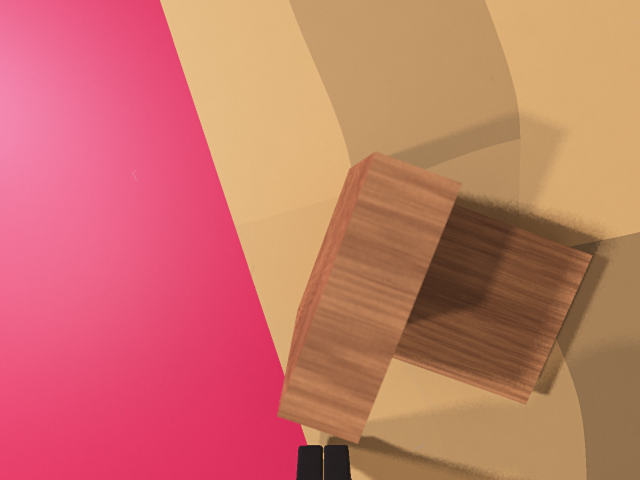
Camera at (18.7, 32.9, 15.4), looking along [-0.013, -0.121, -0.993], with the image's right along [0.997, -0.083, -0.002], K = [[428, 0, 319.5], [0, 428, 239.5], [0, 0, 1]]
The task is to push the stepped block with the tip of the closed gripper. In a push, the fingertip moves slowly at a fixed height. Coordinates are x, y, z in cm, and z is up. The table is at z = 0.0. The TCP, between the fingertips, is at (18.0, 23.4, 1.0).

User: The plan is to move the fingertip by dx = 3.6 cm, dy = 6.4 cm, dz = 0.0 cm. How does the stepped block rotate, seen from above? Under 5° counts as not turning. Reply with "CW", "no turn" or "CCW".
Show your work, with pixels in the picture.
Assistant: The push goes from (323, 454) to (413, 272).
In the picture, it goes mostly up.
The center of mass is at (405, 280). Projected to the push's height, it's at (397, 271).
The push's line passes right of the center of mass.
Pushing up, right of the center of mass, turns it counterclockwise.
Answer: CCW
